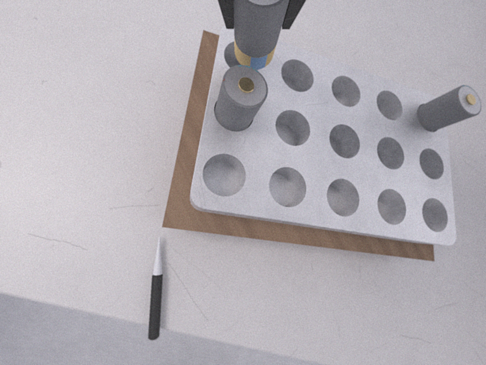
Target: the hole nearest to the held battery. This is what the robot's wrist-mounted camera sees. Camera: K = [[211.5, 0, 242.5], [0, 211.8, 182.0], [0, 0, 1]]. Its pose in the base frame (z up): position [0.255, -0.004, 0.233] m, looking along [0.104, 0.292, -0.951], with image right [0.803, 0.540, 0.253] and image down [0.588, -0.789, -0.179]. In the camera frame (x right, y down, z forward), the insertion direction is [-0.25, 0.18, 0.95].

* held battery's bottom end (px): (254, 50)
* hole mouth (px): (242, 57)
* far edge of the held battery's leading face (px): (260, 31)
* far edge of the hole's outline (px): (248, 43)
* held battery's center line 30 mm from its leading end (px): (258, 14)
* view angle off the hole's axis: 43°
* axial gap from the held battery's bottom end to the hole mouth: 14.5 mm
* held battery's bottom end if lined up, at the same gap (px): (248, 41)
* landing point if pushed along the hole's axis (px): (248, 65)
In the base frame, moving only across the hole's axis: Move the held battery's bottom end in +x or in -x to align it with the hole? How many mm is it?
-x, 6.6 mm
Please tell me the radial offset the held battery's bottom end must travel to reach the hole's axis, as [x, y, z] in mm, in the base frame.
[-6.6, 2.5, 0.0]
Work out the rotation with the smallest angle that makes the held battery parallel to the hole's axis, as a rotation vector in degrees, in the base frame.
[-17, 5, 0]
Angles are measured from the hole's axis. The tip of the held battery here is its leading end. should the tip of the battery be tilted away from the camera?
no
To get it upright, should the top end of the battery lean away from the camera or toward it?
away
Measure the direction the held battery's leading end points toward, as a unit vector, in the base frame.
[0.08, 0.29, -0.95]
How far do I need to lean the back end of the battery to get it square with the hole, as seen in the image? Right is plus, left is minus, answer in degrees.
9°
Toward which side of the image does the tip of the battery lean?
Right
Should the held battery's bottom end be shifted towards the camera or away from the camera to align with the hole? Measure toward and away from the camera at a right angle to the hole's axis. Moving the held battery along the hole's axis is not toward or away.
away
